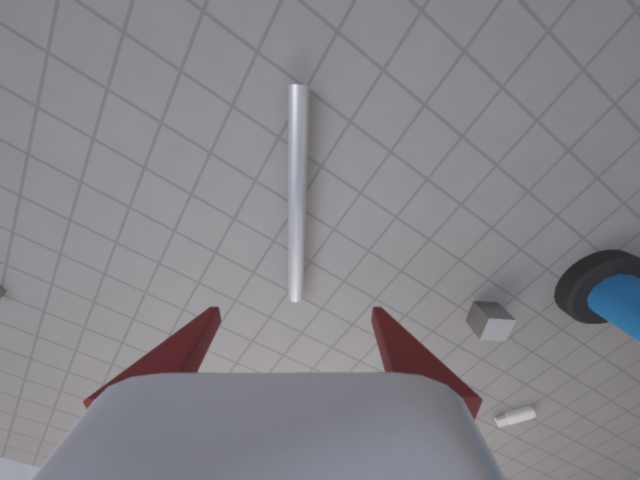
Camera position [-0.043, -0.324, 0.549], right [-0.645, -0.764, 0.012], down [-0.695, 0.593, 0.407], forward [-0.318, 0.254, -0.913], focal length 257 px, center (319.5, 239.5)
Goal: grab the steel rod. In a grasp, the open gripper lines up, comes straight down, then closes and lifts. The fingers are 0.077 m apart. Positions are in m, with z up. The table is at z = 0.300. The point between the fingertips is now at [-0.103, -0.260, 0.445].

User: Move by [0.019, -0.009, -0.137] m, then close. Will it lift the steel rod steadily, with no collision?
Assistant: Yes.

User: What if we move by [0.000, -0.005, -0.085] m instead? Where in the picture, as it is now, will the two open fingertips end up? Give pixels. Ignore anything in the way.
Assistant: [260, 239] and [356, 239]

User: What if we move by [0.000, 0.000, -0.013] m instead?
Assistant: [228, 298] and [367, 298]

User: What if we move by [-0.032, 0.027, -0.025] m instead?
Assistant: [243, 338] and [359, 337]

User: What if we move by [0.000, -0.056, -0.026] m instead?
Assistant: [305, 228] and [446, 228]

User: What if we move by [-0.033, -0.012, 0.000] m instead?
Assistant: [282, 338] and [425, 338]

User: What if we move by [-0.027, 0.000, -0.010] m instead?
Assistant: [263, 330] and [395, 330]

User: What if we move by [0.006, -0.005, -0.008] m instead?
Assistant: [223, 291] and [370, 291]
